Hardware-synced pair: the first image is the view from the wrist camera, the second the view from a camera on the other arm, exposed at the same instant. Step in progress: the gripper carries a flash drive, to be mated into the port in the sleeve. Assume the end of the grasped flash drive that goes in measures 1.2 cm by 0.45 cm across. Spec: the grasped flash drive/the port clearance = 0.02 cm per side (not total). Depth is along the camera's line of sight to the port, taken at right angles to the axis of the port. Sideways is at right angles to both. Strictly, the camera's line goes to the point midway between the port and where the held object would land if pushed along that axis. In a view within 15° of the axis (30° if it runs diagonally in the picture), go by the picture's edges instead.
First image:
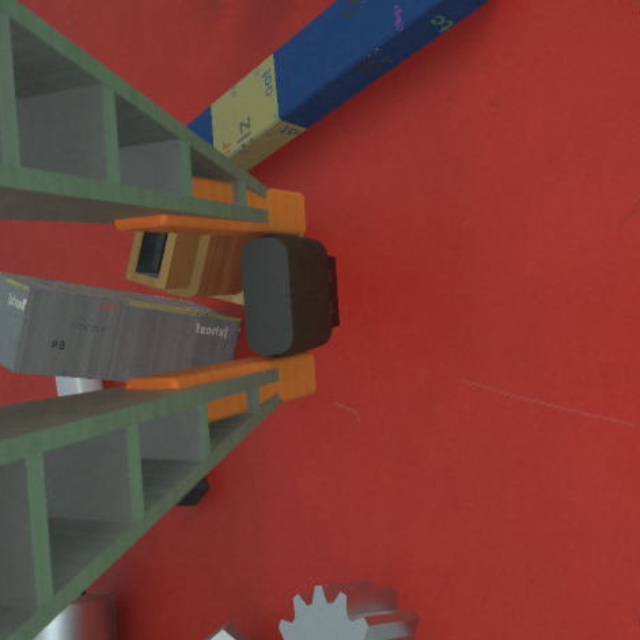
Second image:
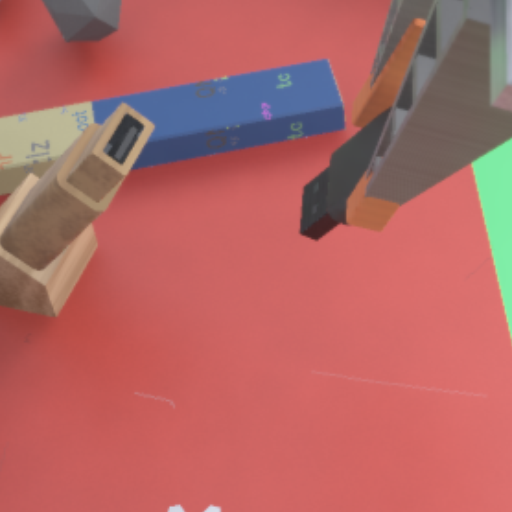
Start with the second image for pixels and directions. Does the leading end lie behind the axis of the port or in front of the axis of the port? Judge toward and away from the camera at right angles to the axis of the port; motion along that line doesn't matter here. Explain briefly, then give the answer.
The second image: leading end at [309, 214], port at [124, 138]
The first image: leading end at [325, 291], port at [153, 244]
Let g be the gap along the axis, d the offset away from the second image's camera, and s the offset downward in the second image
s ≈ 37.2 mm
In the second image it looks 15.0 mm out along the axis: 0.64 g + 0.76 d - 0.08 s = 15.0
In the first image it looks 5.5 mm across the axis (down is positive): -0.91 d + 0.41 s = 5.5
Solving: g = 15.4 mm, d = 10.7 mm
So: Behind

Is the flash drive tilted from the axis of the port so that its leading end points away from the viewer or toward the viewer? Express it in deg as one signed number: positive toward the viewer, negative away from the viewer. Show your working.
If it were straight, the flash drive would be seen about 44° from end-on
It's seen about 44° from end-on
Its back end leans 44 - 44 = 0°
So: 0

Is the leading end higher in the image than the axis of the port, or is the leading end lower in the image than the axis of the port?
Lower

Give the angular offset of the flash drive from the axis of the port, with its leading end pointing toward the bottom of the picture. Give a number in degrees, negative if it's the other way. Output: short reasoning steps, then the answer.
Leading end at [309, 214]
20 mm back along its center line: [364, 171]
If it were straight, that would be at [364, 171]
The difference has a component of 0.0 px toward the bottom of the picture
At about 5.02 px/mm, that's 0.0 / 5.02 = 0.0 mm
Its back end leans asin(0.0 / 20) = 0° that way
So: 0

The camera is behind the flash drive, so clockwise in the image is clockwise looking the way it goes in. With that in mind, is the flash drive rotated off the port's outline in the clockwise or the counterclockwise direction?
It's rotated off in the counterclockwise direction.

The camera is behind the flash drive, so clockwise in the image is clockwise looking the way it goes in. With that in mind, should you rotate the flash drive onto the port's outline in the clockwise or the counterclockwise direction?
Rotate it in the clockwise direction.
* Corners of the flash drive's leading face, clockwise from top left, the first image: [310, 258], [335, 256], [340, 325], [314, 327]
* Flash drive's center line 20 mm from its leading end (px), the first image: [296, 294]
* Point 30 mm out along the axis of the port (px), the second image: [193, 66]
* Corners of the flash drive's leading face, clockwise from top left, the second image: [302, 186], [320, 194], [316, 241], [298, 234]
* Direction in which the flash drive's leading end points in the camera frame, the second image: [-0.59, 0.39, 0.71]
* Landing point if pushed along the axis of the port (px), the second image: [272, 243]
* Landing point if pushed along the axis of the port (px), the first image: [342, 290]
